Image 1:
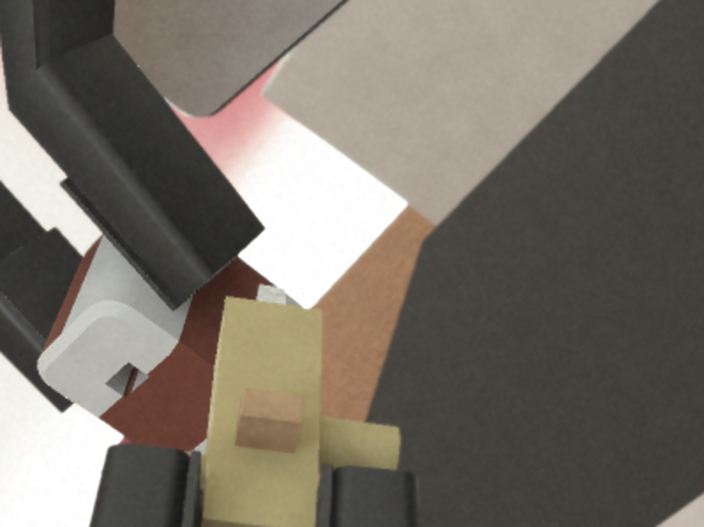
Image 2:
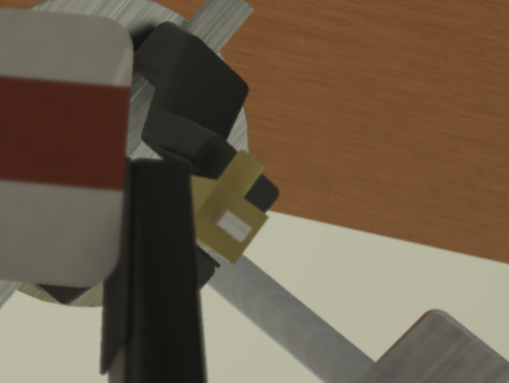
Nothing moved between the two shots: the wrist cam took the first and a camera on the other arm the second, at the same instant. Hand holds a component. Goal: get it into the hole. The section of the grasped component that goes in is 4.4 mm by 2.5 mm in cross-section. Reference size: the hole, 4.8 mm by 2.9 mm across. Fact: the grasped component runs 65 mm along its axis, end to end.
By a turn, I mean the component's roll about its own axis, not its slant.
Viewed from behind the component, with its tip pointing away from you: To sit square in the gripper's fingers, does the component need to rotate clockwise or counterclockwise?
Counterclockwise
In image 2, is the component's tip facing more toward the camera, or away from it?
Toward
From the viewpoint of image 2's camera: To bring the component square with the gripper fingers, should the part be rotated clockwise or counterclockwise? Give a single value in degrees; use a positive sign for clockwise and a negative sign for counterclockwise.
4
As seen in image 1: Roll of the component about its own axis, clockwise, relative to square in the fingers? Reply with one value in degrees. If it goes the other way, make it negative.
4
